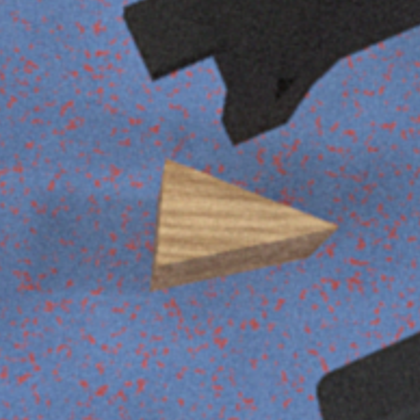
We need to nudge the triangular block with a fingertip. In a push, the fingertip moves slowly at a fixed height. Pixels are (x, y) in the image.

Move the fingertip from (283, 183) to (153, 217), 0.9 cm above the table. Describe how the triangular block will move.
It slides, and turns counterclockwise by about 30° (seen from above).
